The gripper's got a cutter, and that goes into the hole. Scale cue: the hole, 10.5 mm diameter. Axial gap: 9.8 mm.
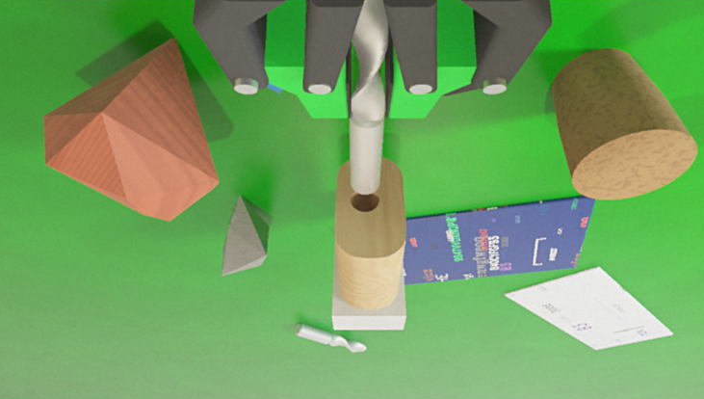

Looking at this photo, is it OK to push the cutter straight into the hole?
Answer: Yes. It's lined up and straight, so guide it straight in.
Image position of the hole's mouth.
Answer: [364, 199]
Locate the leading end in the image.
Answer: [365, 184]
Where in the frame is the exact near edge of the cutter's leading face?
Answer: [365, 193]
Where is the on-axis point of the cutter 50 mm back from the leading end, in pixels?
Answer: [368, 69]
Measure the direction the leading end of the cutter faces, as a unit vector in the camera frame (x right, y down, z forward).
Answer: [-0.01, 0.60, 0.80]
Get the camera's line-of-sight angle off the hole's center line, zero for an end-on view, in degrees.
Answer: 34 degrees
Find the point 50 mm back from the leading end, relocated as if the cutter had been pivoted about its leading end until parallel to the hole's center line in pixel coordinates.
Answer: [366, 69]
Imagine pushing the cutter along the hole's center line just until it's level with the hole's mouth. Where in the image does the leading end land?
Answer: [365, 199]
